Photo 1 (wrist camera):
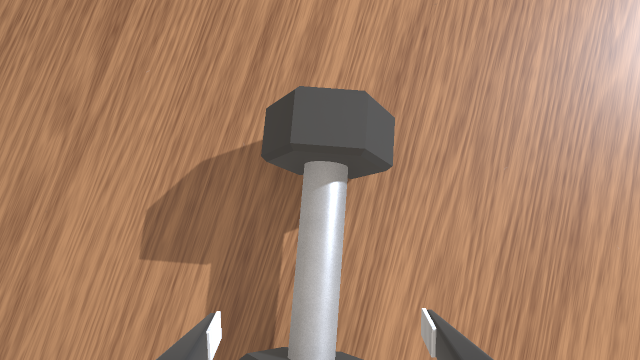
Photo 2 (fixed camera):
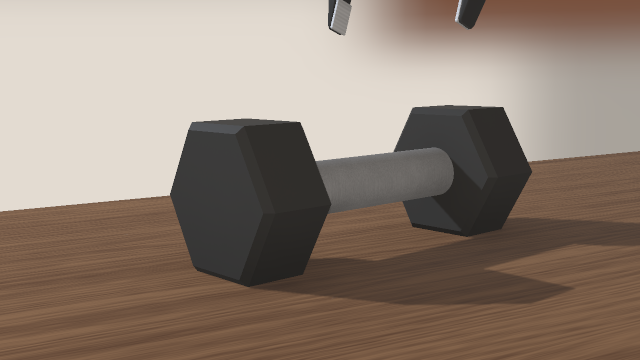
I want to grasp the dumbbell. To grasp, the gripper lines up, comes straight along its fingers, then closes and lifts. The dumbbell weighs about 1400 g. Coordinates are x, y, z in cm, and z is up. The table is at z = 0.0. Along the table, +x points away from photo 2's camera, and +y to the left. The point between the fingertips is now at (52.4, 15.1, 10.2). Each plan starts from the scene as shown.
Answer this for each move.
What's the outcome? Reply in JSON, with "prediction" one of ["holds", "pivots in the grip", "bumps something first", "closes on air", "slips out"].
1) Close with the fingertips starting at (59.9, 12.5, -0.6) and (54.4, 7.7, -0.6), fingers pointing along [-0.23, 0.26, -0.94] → {"prediction": "bumps something first"}
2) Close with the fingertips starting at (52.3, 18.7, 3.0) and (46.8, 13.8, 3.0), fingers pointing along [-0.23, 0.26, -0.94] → {"prediction": "holds"}
